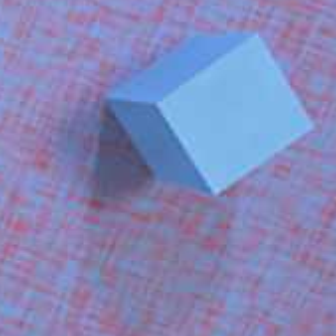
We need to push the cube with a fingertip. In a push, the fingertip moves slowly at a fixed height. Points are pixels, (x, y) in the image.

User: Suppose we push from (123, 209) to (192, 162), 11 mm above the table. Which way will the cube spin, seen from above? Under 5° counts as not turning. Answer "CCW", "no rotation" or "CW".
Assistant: CCW
